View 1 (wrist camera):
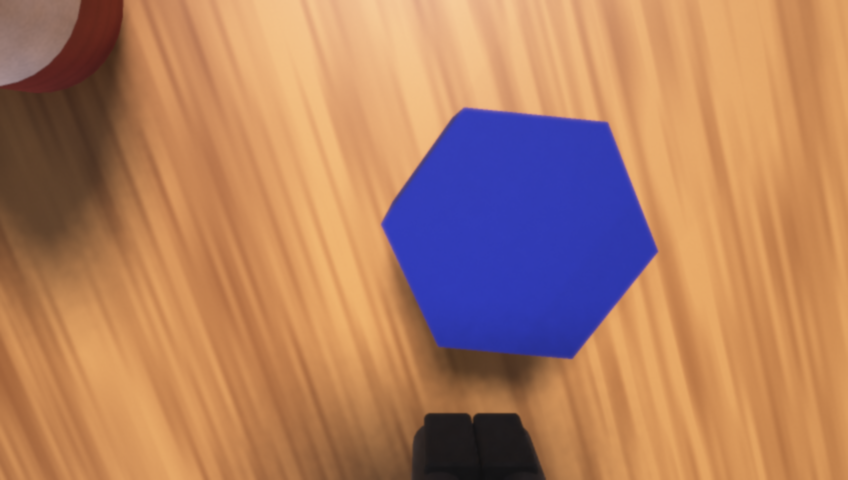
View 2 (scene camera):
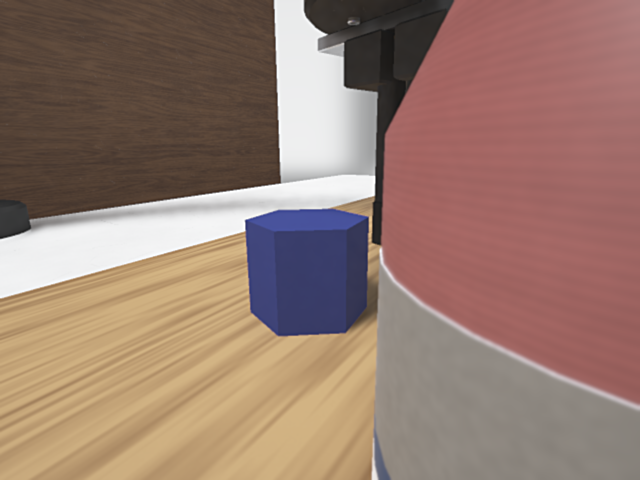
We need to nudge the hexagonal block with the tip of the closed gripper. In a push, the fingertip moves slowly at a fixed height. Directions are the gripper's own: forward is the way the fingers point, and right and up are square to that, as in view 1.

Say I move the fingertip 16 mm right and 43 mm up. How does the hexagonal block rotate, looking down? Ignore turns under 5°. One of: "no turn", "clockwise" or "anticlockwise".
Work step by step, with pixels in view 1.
The push goes from (471, 459) to (560, 250).
In view 1, it goes mostly up.
The center of mass is at (504, 222).
The push's line passes right of the center of mass.
Pushing up, right of the center of mass, turns it counterclockwise.
Answer: anticlockwise

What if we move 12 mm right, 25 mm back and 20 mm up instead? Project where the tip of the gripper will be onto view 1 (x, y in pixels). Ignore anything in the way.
(562, 429)
